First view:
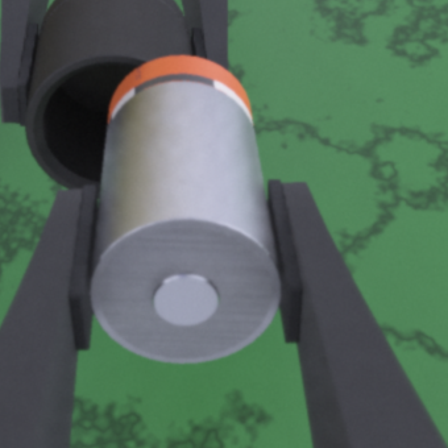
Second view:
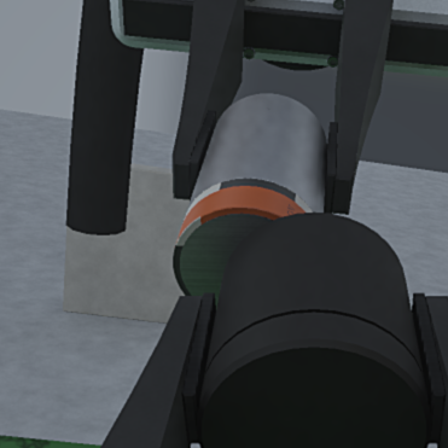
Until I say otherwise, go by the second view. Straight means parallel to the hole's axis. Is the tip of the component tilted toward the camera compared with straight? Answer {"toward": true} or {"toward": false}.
{"toward": false}
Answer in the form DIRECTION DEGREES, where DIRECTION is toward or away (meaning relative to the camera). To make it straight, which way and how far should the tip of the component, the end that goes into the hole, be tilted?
toward 3
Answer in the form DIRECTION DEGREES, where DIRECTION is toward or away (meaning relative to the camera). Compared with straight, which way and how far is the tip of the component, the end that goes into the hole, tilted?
away 3
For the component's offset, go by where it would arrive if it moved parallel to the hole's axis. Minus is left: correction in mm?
15.5 mm
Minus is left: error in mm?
-15.5 mm
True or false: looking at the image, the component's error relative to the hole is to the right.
False
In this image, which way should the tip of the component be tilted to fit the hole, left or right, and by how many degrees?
Right, 2 degrees
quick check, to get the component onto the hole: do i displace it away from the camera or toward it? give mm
away from the camera, 3.7 mm
